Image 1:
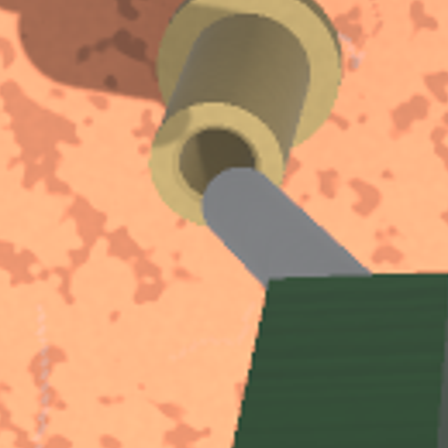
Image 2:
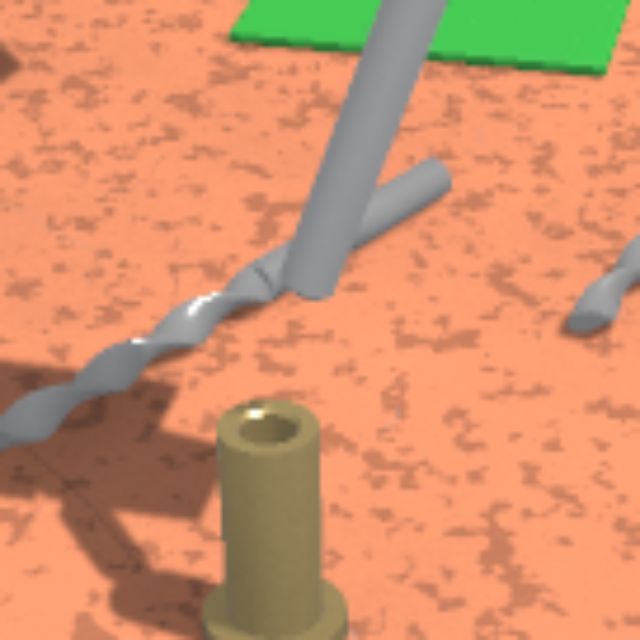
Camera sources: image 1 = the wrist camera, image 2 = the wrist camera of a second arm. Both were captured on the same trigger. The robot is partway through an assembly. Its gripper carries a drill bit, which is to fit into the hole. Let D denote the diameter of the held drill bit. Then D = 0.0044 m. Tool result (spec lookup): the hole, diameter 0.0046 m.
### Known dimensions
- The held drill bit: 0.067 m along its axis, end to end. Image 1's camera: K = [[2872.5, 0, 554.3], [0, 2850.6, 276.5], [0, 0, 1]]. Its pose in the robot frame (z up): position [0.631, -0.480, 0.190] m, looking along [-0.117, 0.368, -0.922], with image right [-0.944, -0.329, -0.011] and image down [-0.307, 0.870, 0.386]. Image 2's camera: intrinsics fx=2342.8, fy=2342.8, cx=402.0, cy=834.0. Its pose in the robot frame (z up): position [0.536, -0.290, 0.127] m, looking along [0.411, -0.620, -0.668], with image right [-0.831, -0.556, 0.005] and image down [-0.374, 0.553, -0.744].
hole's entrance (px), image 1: [216, 166]
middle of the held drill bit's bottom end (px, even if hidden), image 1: [238, 203]
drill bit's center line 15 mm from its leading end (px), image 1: [301, 265]
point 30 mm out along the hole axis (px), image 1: [145, 371]
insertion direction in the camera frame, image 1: [0.01, -0.39, 0.92]
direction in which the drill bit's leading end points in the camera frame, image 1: [-0.32, -0.24, 0.92]
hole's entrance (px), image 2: [267, 426]
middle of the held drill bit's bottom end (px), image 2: [304, 288]
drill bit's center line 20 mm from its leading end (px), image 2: [398, 44]
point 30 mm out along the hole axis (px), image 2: [253, 57]
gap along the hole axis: 11.4 mm
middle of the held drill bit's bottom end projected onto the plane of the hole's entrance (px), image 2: [308, 417]
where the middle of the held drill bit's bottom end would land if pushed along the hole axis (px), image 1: [259, 134]
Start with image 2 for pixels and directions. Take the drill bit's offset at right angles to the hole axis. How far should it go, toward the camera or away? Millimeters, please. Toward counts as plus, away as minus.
+1.1 mm
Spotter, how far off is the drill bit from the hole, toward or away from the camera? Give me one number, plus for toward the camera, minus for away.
-1.1 mm
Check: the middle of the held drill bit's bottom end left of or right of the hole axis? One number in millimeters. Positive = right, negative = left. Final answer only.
3.2
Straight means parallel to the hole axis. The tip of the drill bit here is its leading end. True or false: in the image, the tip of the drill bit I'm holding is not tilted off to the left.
False
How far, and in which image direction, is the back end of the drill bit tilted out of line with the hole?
21° to the right
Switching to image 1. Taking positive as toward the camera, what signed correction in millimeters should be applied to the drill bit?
-2.8 mm
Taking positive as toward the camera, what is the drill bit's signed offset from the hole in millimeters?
+2.8 mm
